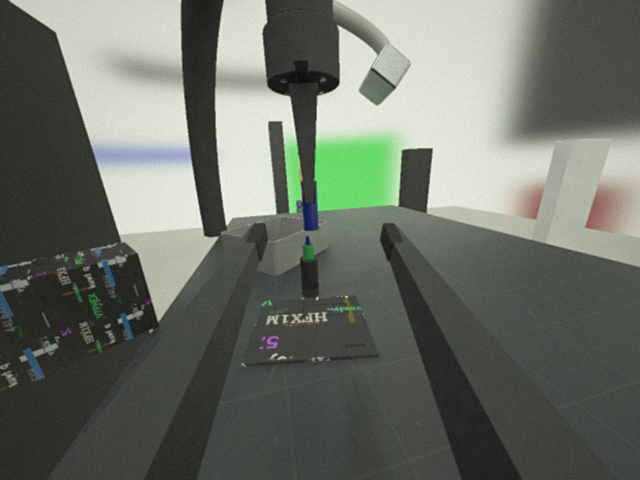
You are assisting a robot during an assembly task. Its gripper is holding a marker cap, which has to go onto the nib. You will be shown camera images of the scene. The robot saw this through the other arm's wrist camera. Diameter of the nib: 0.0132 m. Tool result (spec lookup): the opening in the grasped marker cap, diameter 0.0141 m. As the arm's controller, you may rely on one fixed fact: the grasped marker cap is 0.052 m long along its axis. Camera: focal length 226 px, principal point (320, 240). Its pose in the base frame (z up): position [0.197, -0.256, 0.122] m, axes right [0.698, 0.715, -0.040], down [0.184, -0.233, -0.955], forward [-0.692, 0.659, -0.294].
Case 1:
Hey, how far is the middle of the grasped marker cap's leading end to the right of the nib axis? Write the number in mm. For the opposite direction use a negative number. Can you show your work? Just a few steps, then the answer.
Bottom at (311, 229), nib at (307, 235)
Gap along the axis ≈ 7.2 mm
Pushed straight on, it lands at (311, 235)
Its miss has a component of 4.2 px right
Scale that way ≈ 0.9 px/mm
Offset = 4.2 / 0.9 = 4.7 mm
So: 4.7
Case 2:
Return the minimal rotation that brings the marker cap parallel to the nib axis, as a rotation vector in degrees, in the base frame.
[2, 2, 0]
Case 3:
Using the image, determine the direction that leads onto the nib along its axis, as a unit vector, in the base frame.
[0.00, 0.00, -1.00]
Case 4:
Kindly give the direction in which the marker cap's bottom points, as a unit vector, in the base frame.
[0.03, -0.03, -1.00]
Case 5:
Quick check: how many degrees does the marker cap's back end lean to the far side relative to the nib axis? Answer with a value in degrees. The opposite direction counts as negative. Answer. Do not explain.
3
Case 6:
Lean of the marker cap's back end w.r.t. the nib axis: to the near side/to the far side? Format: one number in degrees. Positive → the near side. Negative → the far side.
-3
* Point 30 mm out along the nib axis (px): (305, 209)
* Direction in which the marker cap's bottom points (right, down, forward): [0.04, 0.97, 0.25]
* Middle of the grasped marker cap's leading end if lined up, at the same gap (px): (307, 229)
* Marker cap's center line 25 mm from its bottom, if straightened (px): (310, 206)
